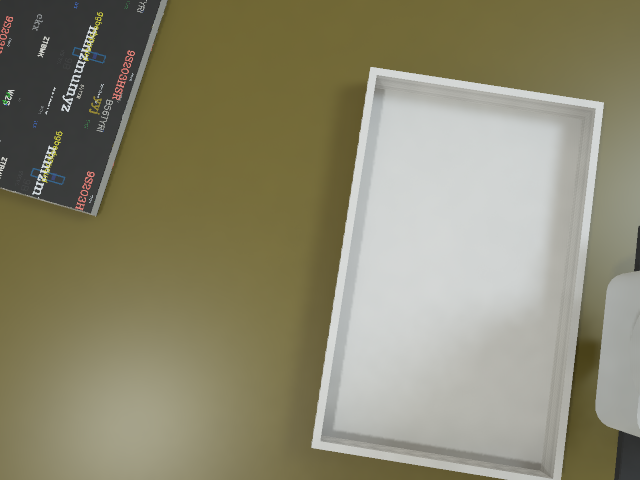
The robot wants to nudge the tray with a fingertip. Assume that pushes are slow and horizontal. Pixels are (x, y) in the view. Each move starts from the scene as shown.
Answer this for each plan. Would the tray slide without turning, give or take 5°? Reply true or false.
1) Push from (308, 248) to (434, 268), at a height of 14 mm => true
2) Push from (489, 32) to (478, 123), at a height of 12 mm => true
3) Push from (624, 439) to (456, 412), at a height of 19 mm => false
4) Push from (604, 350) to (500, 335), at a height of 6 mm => false
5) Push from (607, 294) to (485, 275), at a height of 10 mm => true
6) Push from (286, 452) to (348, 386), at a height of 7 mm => false
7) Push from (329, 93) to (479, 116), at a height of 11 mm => false
